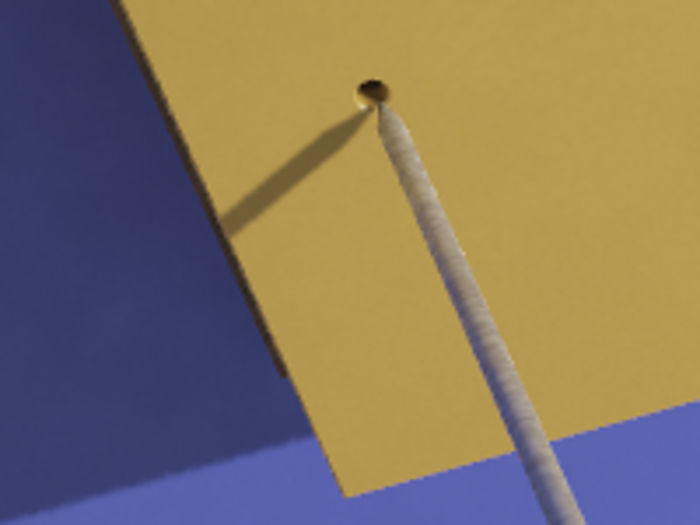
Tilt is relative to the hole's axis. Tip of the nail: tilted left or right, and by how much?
Left by 10°
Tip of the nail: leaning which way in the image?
Left
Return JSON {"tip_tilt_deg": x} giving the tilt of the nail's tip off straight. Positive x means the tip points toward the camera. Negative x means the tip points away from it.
{"tip_tilt_deg": 4}
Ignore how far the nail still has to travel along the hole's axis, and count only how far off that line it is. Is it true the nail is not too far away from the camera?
No
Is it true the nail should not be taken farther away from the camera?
Yes
